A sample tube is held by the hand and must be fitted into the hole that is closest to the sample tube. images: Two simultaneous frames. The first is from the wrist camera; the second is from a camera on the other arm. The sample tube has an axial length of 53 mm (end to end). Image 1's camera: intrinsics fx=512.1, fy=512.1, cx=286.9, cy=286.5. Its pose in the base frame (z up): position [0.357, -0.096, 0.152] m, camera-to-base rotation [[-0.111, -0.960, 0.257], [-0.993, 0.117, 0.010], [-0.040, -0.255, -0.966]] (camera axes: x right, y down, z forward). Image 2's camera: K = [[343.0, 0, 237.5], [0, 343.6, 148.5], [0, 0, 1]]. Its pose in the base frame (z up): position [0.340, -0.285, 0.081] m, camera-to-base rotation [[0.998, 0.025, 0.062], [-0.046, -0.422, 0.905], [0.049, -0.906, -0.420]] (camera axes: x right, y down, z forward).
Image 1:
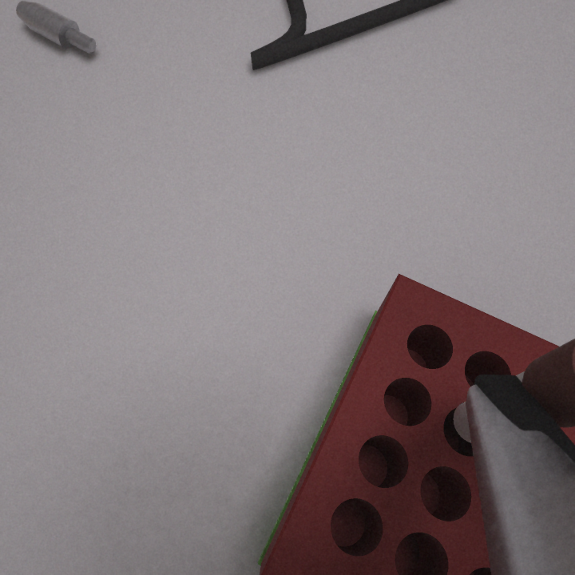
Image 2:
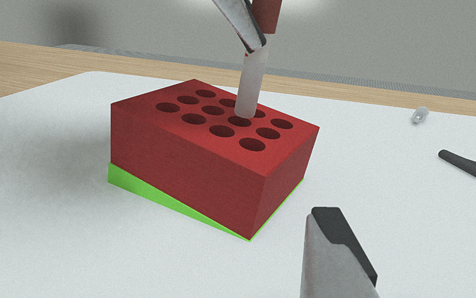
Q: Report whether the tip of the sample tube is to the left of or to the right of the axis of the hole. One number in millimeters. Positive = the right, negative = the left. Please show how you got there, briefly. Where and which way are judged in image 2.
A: Tip at x=244, y=114, hole at x=239, y=121
Gap along the axis ≈ 4.0 mm
Pushed straight in, it lands at x=242, y=121
Its miss has a component of 3.1 px to the right
Scale that way ≈ 2.13 px/mm
Offset = 3.1 / 2.13 = 1.5 mm
So: 1.5
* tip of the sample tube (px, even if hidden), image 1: x=473, y=422
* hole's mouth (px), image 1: x=467, y=430
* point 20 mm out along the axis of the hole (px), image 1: x=503, y=418
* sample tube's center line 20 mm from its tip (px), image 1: x=510, y=408
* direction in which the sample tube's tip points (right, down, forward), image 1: [-0.03, 0.38, 0.92]
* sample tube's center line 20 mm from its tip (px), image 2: x=252, y=72
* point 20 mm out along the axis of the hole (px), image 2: x=247, y=80
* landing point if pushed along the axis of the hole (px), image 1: x=467, y=424
